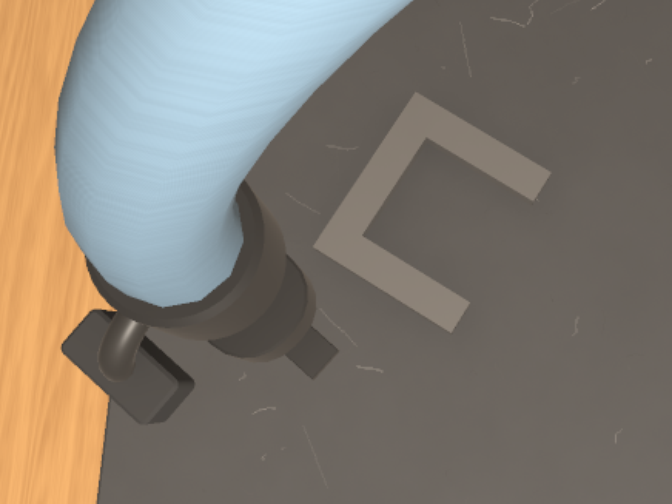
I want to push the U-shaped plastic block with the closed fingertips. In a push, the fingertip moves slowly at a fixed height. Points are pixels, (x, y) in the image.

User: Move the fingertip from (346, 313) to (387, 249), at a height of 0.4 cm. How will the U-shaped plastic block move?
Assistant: It slides along with almost no turn.
